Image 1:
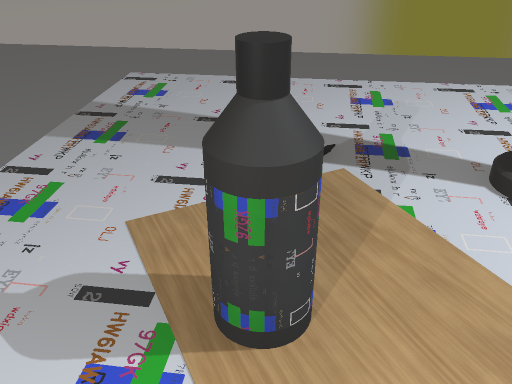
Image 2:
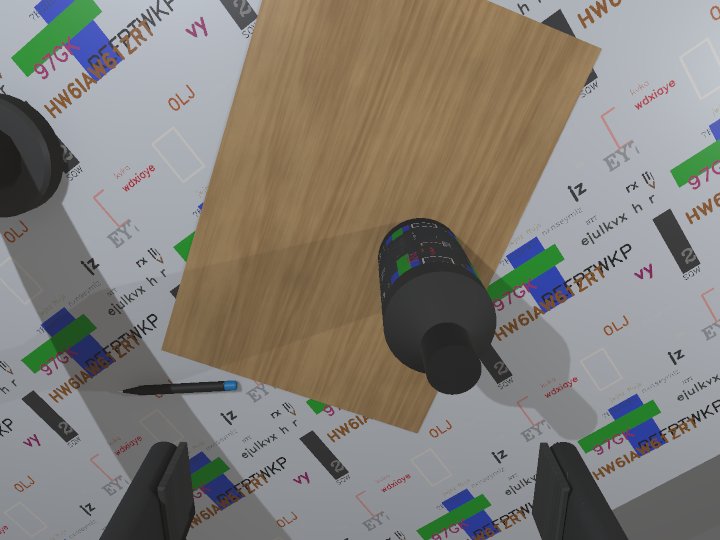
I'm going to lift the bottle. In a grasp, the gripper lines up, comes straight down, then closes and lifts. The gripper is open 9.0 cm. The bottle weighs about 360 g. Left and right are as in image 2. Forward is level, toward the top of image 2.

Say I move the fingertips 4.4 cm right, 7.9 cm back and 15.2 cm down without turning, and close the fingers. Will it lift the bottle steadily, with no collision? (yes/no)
no

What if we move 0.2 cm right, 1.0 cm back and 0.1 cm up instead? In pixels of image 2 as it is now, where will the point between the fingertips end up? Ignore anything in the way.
(372, 511)
